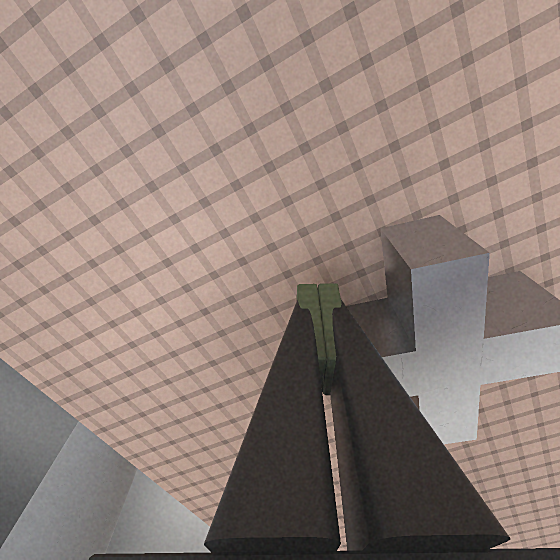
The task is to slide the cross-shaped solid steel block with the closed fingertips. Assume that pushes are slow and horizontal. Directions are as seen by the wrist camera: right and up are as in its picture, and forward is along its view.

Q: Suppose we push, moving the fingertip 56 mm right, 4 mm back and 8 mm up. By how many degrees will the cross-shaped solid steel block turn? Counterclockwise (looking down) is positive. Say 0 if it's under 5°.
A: -40

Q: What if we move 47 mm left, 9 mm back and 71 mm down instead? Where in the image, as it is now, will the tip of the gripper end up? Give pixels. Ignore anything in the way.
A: (157, 548)

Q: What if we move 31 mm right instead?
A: (413, 303)

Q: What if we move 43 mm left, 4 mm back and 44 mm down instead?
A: (178, 449)

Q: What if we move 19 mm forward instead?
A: (311, 300)

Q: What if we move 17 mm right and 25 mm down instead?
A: (369, 382)

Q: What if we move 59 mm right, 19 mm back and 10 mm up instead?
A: (548, 271)
